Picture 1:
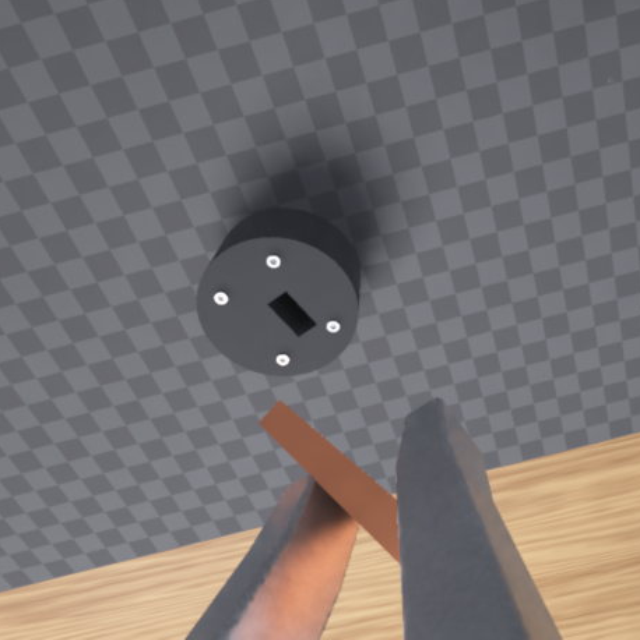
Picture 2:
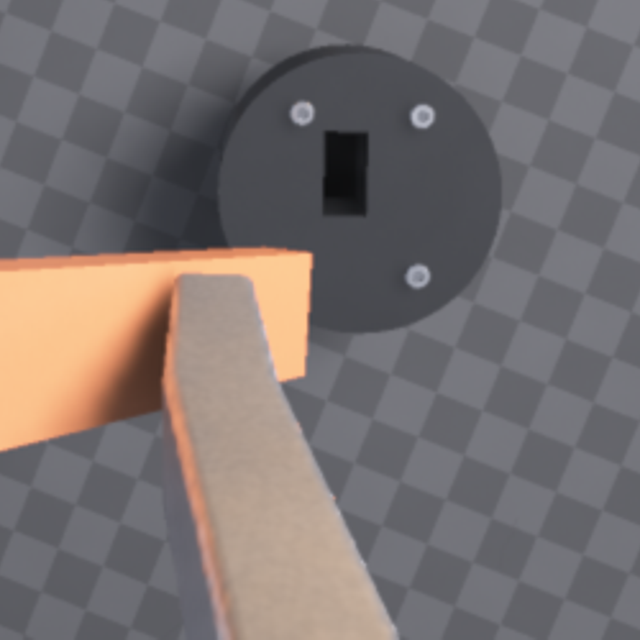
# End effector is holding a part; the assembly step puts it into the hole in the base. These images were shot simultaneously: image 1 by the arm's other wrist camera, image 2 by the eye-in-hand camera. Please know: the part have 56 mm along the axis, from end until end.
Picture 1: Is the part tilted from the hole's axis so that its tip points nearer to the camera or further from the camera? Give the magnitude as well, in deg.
20 degrees further
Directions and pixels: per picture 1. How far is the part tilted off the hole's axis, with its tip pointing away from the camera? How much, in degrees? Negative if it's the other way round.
20
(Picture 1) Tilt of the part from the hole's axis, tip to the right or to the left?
Left
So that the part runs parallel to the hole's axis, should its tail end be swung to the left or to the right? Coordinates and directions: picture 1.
Left
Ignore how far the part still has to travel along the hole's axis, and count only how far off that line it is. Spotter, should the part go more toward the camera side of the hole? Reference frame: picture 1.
No
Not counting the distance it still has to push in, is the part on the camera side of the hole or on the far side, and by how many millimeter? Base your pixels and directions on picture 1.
On the camera side, 13.7 mm.
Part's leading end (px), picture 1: (290, 428)
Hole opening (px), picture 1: (292, 314)
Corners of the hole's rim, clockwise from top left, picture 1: (266, 304), (286, 291), (317, 324), (298, 337)
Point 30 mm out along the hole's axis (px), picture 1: (279, 364)
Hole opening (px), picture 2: (345, 173)
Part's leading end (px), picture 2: (283, 310)
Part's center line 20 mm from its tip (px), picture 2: (190, 323)
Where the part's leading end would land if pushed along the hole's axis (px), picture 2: (266, 192)
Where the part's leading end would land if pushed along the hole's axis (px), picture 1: (319, 282)
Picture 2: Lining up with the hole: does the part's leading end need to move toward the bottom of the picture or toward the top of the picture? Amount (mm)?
3.5 mm up
